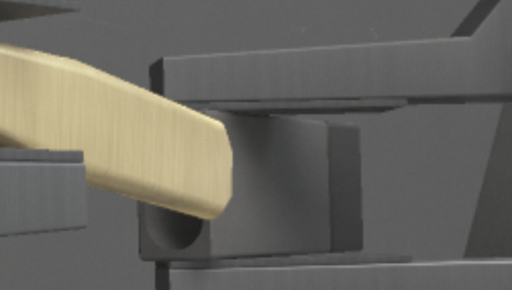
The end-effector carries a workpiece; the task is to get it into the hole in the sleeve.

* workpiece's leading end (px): (223, 174)
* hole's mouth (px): (173, 186)
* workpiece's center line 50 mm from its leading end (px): (24, 102)
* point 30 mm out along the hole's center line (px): (44, 183)
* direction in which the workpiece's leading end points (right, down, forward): [0.45, 0.12, 0.88]
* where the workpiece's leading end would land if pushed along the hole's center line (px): (265, 175)
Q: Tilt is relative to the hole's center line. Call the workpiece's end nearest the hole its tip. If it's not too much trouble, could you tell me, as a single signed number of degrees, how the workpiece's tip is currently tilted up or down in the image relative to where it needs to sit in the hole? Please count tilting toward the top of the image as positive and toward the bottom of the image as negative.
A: -7°
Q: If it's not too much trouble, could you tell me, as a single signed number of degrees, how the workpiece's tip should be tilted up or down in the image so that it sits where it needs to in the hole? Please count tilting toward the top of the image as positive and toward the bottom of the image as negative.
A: +7°
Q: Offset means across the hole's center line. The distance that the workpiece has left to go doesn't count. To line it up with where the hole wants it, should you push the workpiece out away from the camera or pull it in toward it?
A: Push out
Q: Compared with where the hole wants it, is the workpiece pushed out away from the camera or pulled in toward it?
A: Pulled in
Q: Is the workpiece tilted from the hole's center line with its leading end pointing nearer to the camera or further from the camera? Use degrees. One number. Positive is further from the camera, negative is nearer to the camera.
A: 5
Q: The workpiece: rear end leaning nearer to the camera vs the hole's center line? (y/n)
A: yes
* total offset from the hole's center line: 13 mm
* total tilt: 9°
